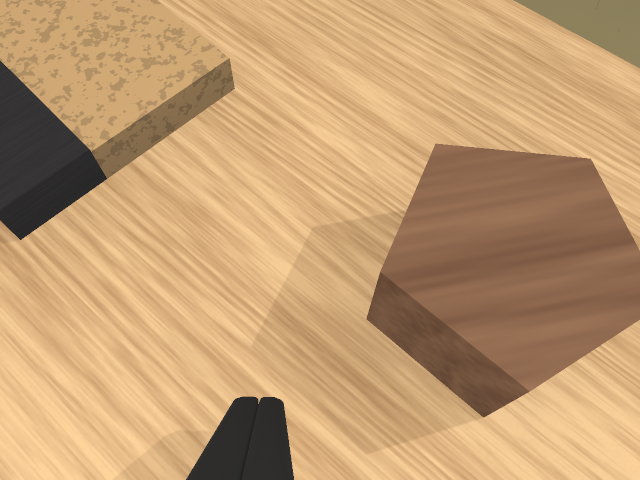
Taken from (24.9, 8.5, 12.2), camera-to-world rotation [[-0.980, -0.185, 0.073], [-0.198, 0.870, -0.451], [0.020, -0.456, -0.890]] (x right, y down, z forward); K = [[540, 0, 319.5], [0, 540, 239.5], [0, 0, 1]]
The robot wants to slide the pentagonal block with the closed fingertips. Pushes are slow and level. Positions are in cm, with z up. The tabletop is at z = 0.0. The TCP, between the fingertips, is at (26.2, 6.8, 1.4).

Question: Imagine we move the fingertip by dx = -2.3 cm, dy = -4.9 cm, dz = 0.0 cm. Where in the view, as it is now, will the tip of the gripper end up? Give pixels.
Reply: (411, 210)

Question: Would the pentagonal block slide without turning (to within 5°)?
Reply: No.

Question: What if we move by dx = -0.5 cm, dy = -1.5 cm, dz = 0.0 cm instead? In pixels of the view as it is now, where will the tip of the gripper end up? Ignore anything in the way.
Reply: (303, 335)
